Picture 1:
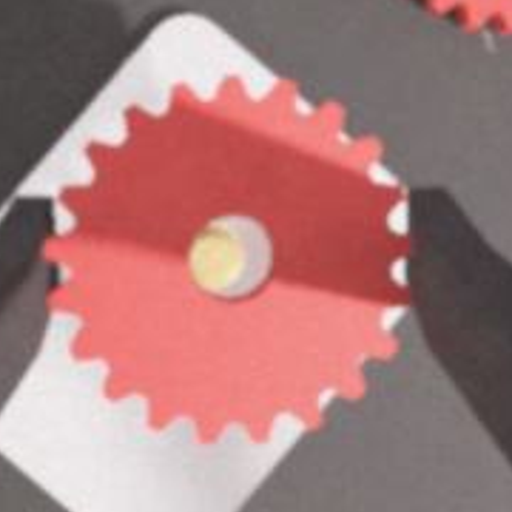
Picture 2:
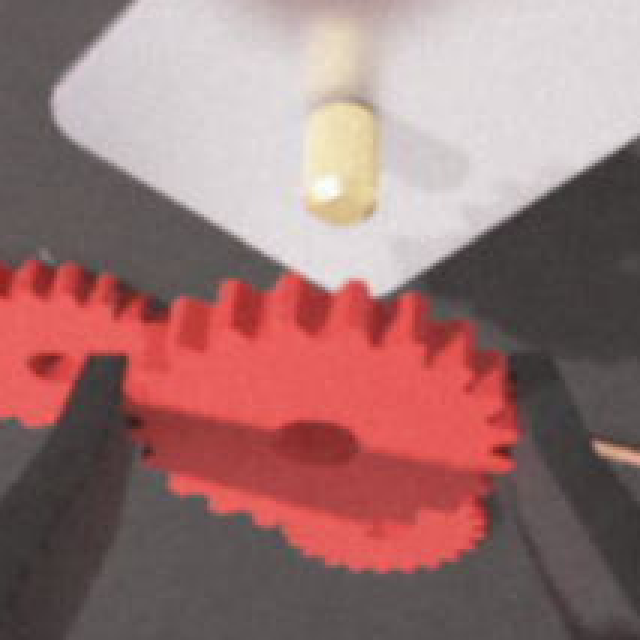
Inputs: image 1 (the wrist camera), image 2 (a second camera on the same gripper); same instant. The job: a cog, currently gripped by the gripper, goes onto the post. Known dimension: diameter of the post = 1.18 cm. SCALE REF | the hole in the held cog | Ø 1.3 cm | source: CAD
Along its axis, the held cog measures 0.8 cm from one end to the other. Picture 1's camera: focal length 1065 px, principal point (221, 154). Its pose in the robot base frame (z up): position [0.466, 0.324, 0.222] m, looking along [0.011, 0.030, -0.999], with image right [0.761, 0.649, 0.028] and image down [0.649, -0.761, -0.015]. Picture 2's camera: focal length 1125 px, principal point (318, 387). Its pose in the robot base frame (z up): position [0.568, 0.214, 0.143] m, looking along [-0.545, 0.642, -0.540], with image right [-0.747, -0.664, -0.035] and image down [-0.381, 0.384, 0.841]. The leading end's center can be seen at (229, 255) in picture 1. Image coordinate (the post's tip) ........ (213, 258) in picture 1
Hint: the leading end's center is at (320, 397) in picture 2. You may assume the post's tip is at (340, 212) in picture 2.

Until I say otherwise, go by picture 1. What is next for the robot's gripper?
Tilt the cog's back end 3° left, pivoting on its leading end. Move the cog 2 mm left and 3 mm down in the image. Then push it straight on.

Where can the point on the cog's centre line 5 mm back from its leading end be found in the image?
(232, 258)

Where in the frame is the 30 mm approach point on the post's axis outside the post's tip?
(216, 273)

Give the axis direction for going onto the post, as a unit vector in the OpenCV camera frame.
[-0.03, 0.02, 1.00]

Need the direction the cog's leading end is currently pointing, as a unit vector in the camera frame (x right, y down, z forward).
[-0.07, 0.00, 1.00]

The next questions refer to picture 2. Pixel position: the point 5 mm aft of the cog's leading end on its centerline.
(317, 426)

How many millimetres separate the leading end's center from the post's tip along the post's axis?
33 mm

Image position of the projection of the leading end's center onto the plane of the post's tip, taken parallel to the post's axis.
(327, 224)

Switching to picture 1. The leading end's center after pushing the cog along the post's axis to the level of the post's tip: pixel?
(223, 241)

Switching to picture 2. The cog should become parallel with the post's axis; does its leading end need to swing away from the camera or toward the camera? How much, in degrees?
Toward, 1°
